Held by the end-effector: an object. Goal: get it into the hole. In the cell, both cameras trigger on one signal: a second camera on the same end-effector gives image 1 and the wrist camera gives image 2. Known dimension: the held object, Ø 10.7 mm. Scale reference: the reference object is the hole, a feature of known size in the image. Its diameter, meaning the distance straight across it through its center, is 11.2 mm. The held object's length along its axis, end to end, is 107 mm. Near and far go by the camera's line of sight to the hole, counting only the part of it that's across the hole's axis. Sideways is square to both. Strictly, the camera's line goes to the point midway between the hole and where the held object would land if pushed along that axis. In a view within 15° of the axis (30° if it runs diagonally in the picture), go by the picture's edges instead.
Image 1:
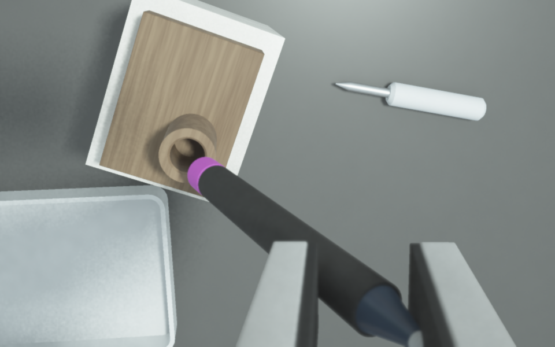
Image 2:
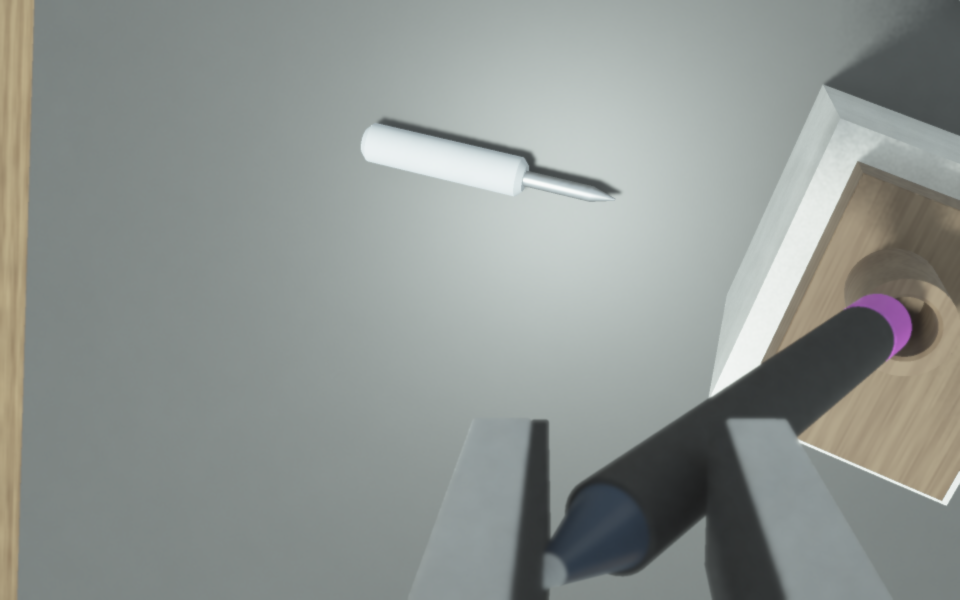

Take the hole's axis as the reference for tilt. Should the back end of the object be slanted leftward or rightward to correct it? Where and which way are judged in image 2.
It should be slanted rightward.
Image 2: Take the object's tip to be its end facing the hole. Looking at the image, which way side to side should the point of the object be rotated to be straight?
Left
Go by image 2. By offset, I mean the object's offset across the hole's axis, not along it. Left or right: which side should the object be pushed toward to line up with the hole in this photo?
right
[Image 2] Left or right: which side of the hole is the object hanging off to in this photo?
left
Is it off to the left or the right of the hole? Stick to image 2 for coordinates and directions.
left
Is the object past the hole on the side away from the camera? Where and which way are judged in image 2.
No
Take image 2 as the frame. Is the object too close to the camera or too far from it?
Too close
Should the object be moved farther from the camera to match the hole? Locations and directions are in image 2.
Yes
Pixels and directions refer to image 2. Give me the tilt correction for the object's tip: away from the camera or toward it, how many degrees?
Toward the camera, 9°
